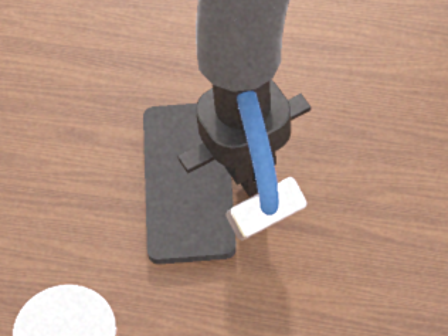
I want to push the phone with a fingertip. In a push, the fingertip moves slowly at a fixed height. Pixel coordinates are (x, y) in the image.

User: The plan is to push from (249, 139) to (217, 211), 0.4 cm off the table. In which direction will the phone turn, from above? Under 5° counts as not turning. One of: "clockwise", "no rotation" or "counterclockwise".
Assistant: clockwise
